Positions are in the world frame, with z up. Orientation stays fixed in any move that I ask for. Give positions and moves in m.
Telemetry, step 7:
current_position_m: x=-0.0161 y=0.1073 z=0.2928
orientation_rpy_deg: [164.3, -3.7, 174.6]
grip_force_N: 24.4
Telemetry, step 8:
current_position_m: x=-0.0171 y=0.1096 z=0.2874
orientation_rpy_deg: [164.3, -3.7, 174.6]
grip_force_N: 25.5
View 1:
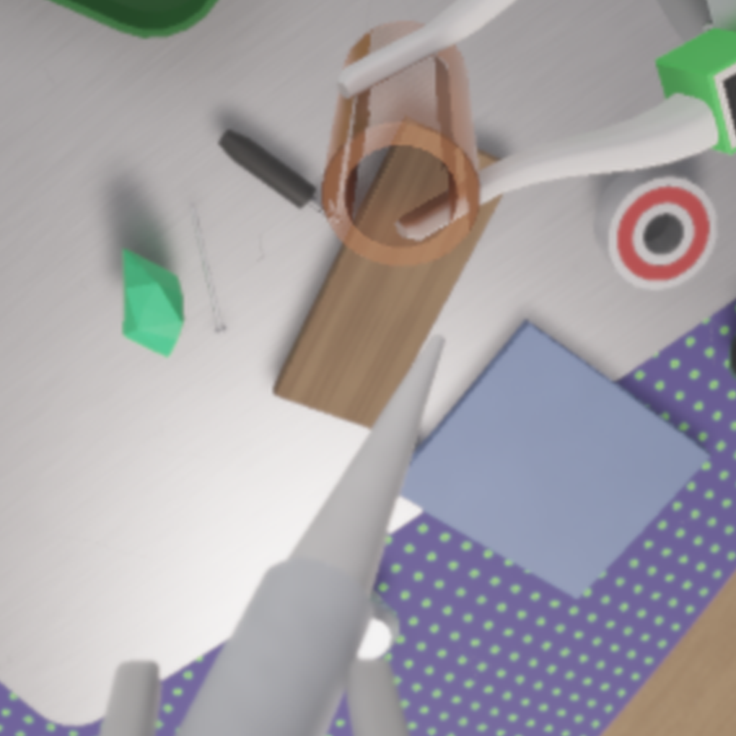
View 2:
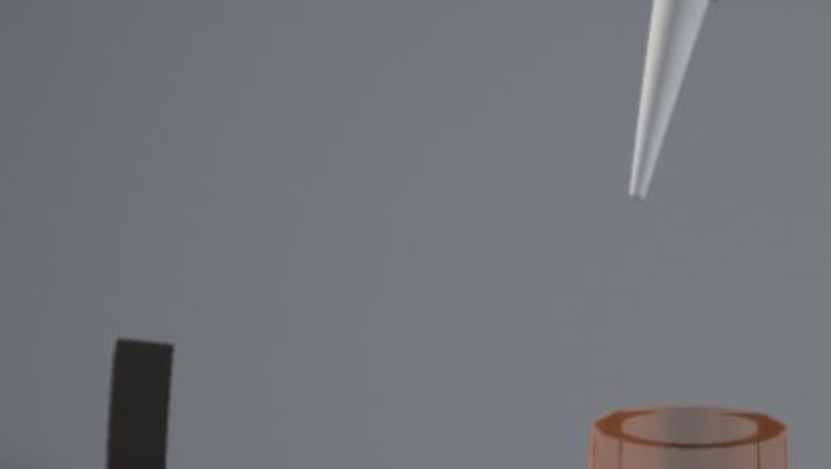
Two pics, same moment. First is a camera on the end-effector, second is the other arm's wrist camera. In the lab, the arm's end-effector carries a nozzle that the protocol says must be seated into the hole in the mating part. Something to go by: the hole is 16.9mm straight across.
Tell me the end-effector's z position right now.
0.2874
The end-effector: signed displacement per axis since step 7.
x=-0.0010 y=0.0023 z=-0.0054
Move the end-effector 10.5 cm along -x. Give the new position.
x=-0.1221 y=0.1096 z=0.2874
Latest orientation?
[164.3, -3.7, 174.6]
